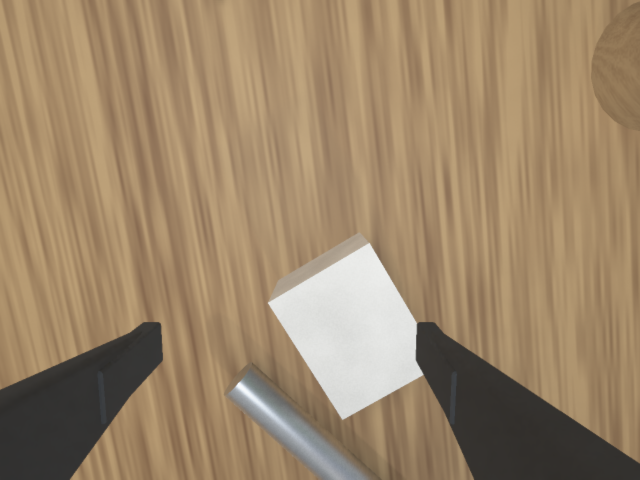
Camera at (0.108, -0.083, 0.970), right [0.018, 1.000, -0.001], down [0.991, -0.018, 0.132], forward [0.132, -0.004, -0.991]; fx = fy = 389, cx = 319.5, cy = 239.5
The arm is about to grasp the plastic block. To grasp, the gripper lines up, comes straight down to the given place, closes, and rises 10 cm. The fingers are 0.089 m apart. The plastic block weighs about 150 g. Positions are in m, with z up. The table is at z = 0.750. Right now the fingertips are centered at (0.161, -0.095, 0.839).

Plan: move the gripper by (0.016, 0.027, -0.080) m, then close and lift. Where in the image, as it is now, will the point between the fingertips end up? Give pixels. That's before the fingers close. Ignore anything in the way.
(349, 311)

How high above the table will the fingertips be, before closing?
0.009 m

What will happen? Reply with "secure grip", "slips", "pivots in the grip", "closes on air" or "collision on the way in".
secure grip
